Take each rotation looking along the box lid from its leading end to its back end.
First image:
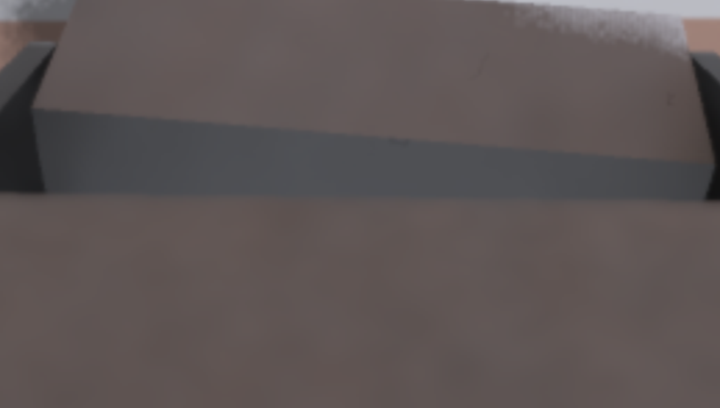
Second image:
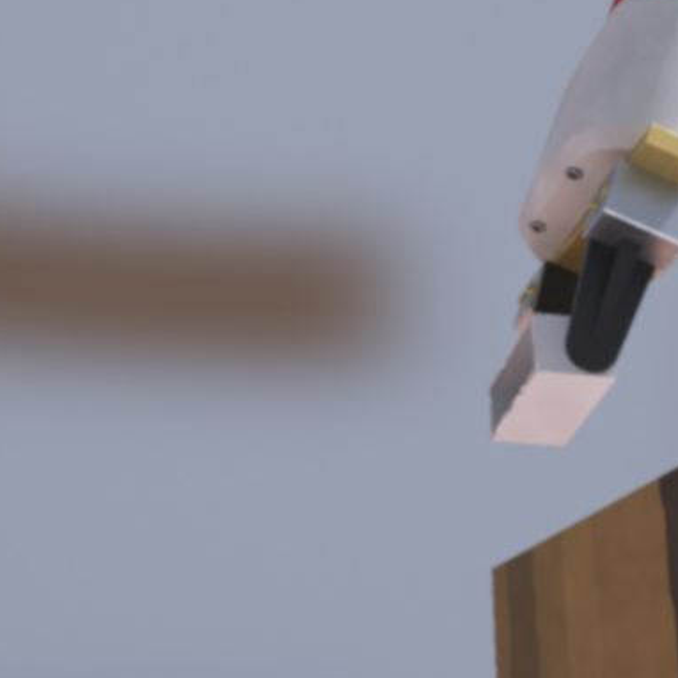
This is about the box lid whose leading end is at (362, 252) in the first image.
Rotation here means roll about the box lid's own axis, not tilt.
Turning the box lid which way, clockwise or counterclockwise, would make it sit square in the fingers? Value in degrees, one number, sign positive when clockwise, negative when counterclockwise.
4
